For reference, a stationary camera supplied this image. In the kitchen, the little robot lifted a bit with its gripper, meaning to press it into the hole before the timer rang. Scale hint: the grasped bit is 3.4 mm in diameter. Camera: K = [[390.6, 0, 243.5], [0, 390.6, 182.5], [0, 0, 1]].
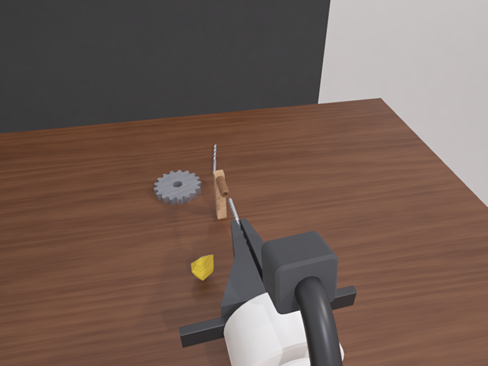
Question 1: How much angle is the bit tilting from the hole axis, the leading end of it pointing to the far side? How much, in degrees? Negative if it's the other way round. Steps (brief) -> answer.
If it were straight, the bit would be seen about 43° from end-on
It's seen about 43° from end-on
Its rear end leans 43 - 43 = 0°
Answer: 0
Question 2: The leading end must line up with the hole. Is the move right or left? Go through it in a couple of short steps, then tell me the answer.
Leading end at (229, 199), hole at (225, 194)
Gap along the axis ≈ 8.7 mm
Pushed straight in, it lands at (227, 193)
Its miss has a component of 2.5 px right
Scale that way ≈ 1.16 px/mm
Offset = 2.5 / 1.16 = 2.2 mm
Answer: left
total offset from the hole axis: 2.2 mm
